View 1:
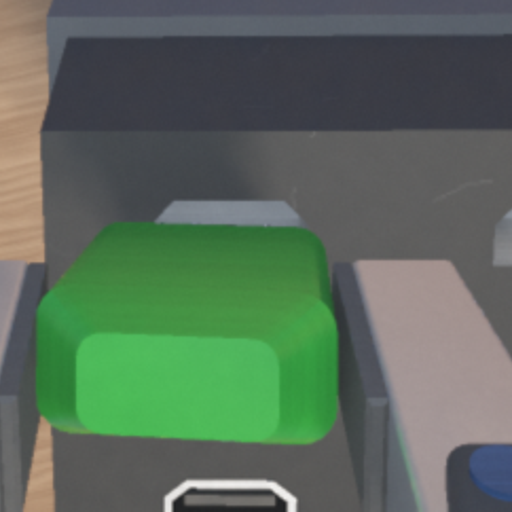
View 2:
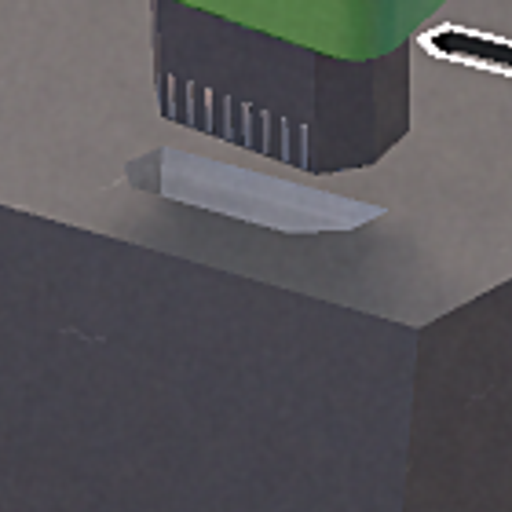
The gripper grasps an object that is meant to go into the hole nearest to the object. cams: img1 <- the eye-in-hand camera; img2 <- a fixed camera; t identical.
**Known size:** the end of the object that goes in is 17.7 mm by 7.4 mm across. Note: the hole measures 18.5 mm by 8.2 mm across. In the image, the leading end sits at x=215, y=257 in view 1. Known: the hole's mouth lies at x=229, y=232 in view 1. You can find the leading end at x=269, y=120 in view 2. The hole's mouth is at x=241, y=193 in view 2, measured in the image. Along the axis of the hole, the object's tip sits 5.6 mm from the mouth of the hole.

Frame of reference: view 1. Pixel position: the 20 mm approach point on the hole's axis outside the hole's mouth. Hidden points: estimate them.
x=236, y=327
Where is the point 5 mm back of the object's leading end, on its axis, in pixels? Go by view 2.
x=267, y=59
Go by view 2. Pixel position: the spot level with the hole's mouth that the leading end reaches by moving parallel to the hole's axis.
x=263, y=199
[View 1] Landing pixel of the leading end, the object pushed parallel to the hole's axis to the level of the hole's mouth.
x=214, y=233
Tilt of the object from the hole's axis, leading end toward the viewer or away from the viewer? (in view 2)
away
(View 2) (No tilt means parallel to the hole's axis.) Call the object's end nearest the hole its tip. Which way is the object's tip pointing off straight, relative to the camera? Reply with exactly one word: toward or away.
away
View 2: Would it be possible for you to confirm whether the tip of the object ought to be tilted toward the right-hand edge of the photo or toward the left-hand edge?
It ought to be tilted toward the left-hand edge.
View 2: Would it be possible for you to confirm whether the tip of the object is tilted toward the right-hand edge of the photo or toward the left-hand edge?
It is tilted toward the right-hand edge.
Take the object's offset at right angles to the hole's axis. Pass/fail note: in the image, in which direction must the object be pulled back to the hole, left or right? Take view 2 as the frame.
Left
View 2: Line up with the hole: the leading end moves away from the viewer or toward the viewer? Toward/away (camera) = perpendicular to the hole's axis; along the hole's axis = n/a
away
